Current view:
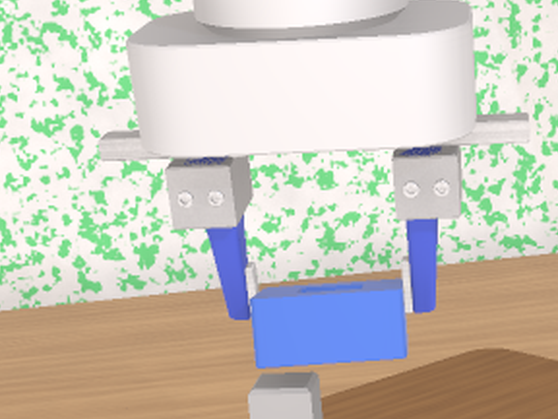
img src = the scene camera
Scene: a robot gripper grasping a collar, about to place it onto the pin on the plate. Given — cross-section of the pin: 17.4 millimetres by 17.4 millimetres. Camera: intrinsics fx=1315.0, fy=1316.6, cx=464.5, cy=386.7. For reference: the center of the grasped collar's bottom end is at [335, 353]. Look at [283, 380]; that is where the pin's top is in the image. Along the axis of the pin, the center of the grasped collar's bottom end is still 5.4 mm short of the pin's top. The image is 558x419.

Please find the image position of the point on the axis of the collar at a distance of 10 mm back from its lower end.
[332, 318]

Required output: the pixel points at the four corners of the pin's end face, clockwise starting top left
[261, 373], [313, 371], [306, 387], [252, 389]

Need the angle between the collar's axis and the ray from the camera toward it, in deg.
83

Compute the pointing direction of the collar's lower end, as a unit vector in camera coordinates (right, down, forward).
[0.06, 0.99, 0.16]

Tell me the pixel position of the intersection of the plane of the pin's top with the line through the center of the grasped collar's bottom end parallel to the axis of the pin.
[337, 372]

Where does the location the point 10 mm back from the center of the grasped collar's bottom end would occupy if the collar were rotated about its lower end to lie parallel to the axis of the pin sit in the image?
[333, 319]

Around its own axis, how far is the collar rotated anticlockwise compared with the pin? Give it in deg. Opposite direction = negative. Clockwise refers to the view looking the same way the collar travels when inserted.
4

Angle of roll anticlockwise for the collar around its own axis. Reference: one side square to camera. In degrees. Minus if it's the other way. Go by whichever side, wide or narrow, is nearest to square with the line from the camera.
-4

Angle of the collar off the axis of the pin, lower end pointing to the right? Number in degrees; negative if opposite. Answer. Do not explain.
0

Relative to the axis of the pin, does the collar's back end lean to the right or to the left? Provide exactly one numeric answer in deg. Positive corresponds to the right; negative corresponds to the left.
0

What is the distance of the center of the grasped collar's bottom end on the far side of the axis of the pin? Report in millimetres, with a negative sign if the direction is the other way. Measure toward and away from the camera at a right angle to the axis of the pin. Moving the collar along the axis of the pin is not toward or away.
3.7

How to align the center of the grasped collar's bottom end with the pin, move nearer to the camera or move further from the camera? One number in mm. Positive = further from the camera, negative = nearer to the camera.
-3.7

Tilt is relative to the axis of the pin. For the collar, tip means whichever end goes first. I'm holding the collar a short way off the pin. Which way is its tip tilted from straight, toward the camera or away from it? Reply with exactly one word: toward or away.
toward

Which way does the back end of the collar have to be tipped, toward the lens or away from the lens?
Toward the lens
